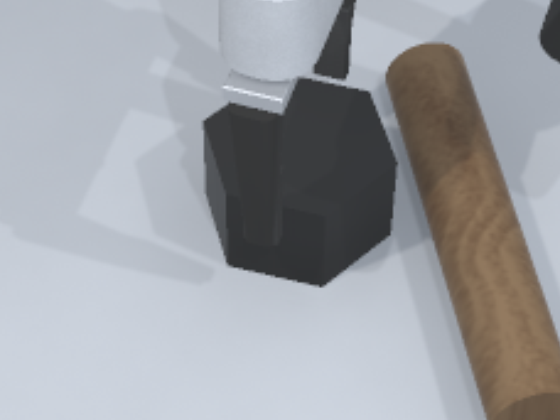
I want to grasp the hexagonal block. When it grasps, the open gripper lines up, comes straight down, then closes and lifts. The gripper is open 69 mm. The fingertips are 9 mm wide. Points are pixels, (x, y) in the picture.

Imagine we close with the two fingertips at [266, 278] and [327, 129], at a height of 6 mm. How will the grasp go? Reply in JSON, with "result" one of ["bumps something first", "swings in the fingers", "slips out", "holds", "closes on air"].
{"result": "holds"}
